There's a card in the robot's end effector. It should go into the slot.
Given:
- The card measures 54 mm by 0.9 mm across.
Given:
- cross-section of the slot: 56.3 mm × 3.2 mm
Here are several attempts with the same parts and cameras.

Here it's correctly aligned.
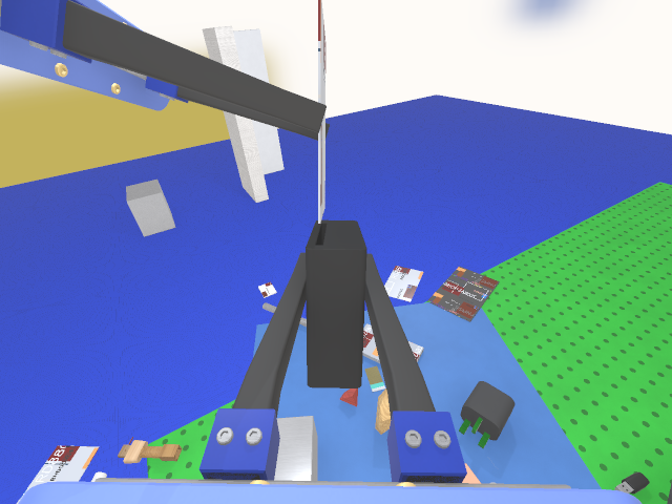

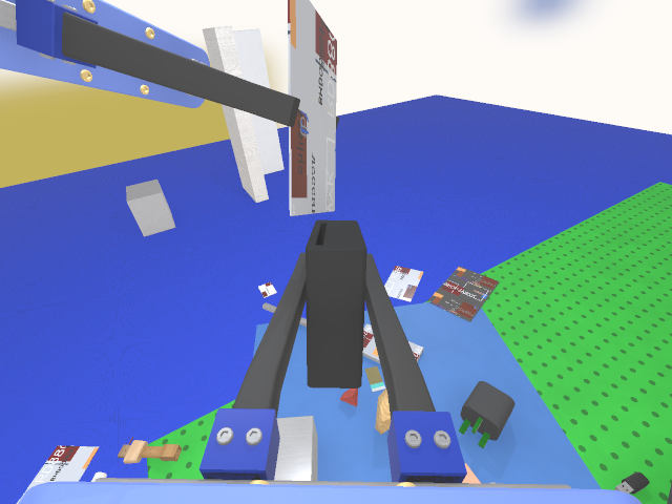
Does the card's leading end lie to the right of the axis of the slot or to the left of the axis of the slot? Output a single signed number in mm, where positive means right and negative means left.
-3.1
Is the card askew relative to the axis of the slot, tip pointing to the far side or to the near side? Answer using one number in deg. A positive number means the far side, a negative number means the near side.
-5.4
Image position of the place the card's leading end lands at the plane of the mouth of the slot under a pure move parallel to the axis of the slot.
(315, 236)
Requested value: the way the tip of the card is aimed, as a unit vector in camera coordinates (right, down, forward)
[-0.01, 0.99, 0.17]

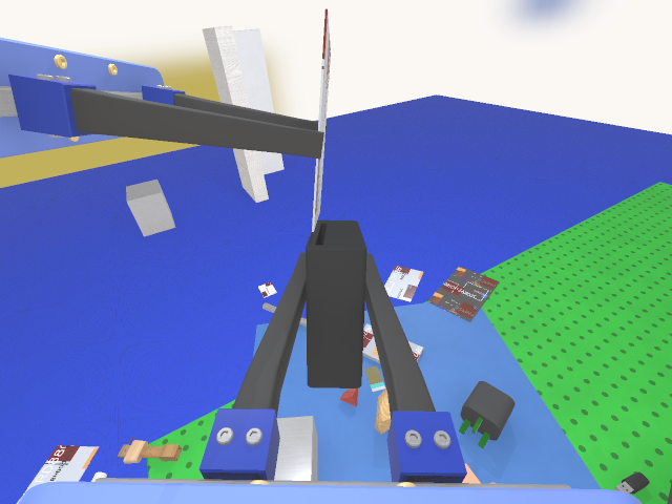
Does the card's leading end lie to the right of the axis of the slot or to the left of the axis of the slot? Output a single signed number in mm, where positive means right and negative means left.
-3.0
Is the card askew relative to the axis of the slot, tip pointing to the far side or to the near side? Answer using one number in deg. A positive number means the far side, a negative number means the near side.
2.1
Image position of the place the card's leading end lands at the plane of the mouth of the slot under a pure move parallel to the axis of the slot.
(316, 229)
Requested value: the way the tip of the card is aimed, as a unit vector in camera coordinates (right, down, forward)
[-0.08, 0.95, 0.29]

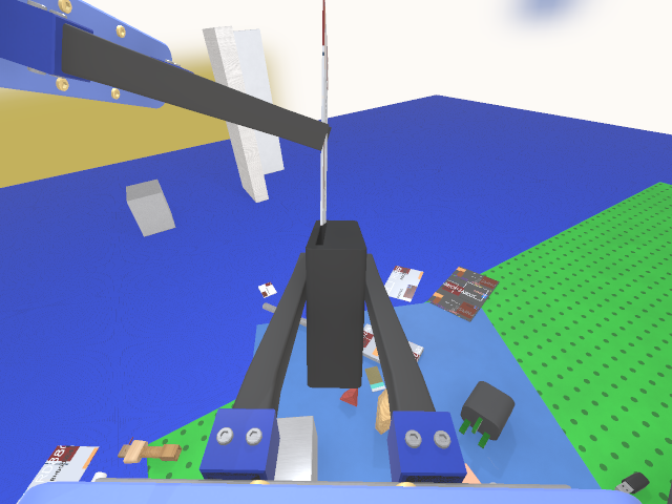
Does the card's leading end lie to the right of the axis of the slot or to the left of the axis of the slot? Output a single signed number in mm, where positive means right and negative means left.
0.7
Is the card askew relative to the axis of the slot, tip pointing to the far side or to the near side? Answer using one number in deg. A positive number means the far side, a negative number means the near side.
-8.6
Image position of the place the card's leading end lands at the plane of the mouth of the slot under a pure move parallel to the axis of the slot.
(323, 234)
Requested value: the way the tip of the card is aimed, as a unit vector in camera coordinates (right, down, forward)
[-0.02, 0.99, 0.11]
